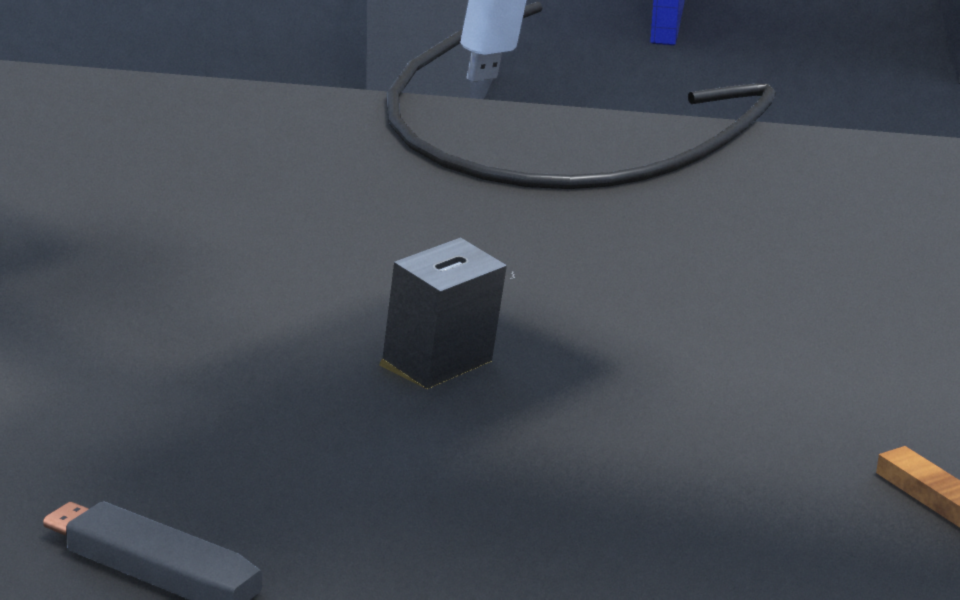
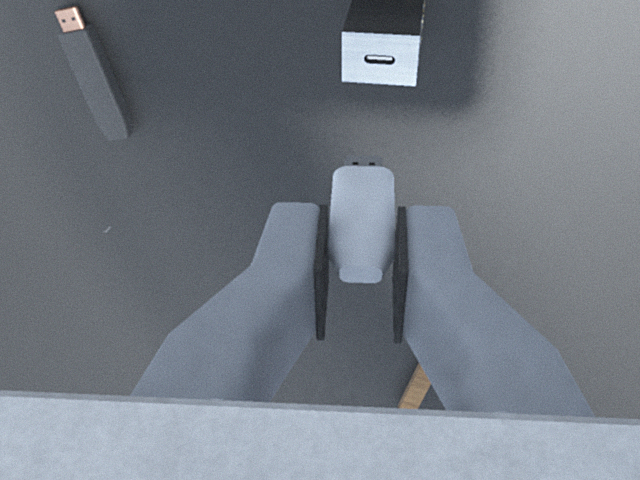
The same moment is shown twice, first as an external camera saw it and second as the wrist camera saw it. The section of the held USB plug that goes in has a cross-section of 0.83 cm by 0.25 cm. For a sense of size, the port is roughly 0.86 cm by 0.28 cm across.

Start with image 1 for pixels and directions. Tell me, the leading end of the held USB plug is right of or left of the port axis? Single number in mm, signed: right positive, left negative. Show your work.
Leading end at (481, 78), port at (450, 263)
Gap along the axis ≈ 44.8 mm
Pushed straight in, it lands at (455, 263)
Its miss has a component of 4.8 px right
Scale that way ≈ 4.52 px/mm
Offset = 4.8 / 4.52 = 1.1 mm
Answer: 1.1
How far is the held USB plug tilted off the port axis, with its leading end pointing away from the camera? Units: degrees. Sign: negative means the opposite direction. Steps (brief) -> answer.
If it were straight, the held USB plug would be seen about 66° from end-on
It's seen about 71° from end-on
Its tail end leans 71 - 66 = 5° away from the camera, so its leading end points toward the camera
Answer: -5
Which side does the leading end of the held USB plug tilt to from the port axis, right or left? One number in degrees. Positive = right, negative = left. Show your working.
Leading end at (481, 78)
10 mm back along its center line: (490, 33)
If it were straight, that would be at (487, 34)
The difference has a component of 2.9 px right
At about 4.84 px/mm, that's 2.9 / 4.84 = 0.6 mm
Its tail end leans asin(0.6 / 10) = 3° that way, so its leading end points left
Answer: -3
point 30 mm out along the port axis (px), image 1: (467, 141)
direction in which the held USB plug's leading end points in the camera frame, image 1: [-0.19, 0.88, 0.43]
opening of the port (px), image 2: (379, 59)
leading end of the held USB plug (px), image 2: (363, 159)
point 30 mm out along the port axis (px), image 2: (366, 120)
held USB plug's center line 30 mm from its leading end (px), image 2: (361, 252)
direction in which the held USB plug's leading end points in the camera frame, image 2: [0.07, -0.68, 0.73]
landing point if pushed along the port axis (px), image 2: (383, 61)
